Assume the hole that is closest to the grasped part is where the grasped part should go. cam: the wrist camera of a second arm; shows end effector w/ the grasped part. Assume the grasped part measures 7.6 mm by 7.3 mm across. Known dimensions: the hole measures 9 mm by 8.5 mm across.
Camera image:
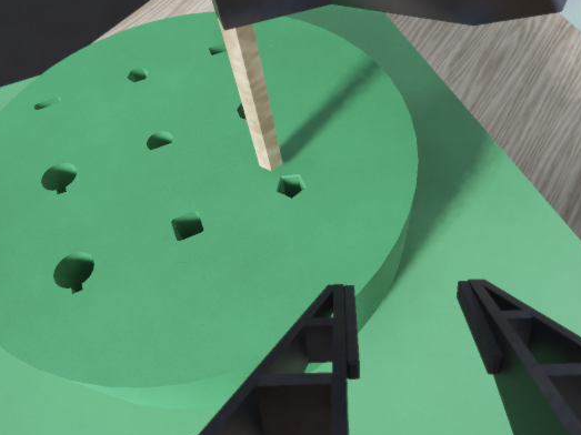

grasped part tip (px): (271, 161)
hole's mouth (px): (290, 185)
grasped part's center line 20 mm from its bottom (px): (260, 117)
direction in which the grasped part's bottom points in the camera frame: [0.03, 0.53, 0.85]
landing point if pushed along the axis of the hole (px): (272, 167)
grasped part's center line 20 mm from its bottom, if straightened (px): (259, 118)
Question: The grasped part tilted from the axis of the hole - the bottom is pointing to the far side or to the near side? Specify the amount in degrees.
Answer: 1 degree to the near side
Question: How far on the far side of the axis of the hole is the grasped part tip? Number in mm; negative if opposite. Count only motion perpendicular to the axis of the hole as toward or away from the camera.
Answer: 9.4
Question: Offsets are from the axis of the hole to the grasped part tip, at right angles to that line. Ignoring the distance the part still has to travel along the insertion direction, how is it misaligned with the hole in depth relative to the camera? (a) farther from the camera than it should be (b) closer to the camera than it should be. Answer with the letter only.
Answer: a
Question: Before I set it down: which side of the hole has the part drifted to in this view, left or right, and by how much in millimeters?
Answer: Left, 4.4 millimeters
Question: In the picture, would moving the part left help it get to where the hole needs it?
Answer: No
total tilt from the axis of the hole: 2 degrees
